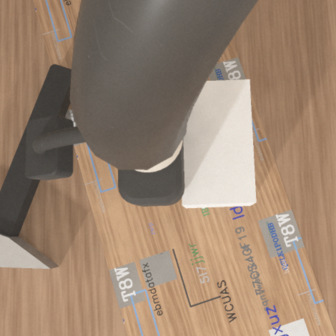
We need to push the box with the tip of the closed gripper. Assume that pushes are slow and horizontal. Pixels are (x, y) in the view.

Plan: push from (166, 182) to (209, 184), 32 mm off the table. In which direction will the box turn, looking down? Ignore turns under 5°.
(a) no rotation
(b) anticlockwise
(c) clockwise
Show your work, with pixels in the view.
In the view, it goes mostly right.
The center of mass is at (216, 147).
The push's line passes below the center of mass.
Pushing right, below the center of mass, turns it counterclockwise.
Answer: b
